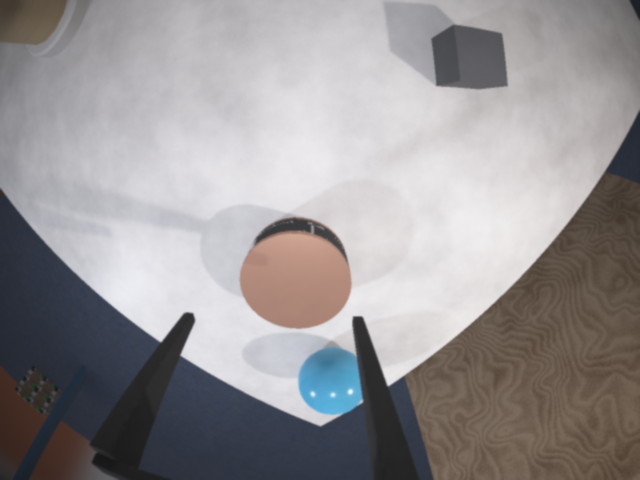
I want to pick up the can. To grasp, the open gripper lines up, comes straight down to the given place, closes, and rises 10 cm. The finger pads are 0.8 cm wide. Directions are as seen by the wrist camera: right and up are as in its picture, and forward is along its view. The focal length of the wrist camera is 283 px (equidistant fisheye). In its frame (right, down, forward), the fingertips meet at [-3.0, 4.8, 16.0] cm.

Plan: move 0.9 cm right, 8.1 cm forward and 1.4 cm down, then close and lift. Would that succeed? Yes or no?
No

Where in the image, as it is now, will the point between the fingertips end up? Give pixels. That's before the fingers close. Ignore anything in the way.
[296, 309]

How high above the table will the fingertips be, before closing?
1.5 cm

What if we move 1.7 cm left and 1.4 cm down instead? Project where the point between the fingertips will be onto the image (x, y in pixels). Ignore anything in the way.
[242, 340]

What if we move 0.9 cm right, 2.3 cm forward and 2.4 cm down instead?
[289, 344]
